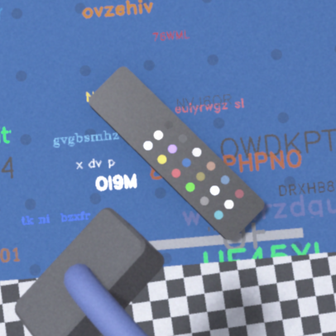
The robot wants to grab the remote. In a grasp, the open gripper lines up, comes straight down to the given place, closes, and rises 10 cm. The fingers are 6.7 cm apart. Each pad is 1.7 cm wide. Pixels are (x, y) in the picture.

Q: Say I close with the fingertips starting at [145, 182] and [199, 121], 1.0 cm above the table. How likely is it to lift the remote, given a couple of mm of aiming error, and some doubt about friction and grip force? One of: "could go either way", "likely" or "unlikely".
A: likely
